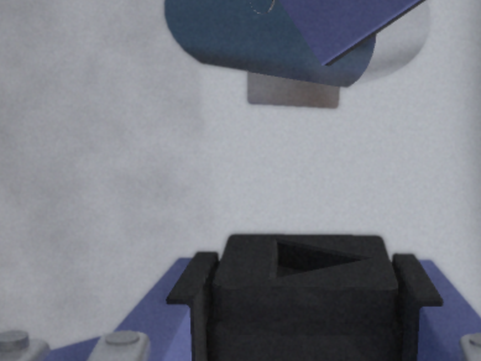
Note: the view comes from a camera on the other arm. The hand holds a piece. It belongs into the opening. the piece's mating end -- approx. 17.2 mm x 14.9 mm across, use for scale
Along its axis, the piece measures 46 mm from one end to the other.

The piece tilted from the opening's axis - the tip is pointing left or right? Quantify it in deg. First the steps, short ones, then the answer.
Tip at (293, 101)
10 mm back along its center line: (295, 47)
If it were straight, that would be at (293, 47)
The difference has a component of 2.1 px right
At about 5.37 px/mm, that's 2.1 / 5.37 = 0.4 mm
Its tail end leans asin(0.4 / 10) = 2° that way, so its tip points left
So: left, 2°
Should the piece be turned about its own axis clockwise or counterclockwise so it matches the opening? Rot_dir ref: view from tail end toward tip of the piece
counterclockwise
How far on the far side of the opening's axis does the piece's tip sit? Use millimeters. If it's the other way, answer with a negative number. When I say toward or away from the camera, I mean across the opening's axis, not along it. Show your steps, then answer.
Tip at (293, 101), opening at (305, 257)
Gap along the axis ≈ 29.9 mm
Pushed straight in, it lands at (293, 248)
Its miss has a component of 9.1 px to the far side
Scale that way ≈ 1.7 px/mm
Offset = 9.1 / 1.7 = 5.4 mm
So: +5.4
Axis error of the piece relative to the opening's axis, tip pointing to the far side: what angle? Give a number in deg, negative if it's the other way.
+4
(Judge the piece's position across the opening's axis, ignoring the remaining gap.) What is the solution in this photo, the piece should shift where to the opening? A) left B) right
B
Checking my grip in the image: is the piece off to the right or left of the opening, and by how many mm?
Left, 2.5 mm
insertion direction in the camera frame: [-0.01, 0.93, 0.36]
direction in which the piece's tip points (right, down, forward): [-0.05, 0.90, 0.42]
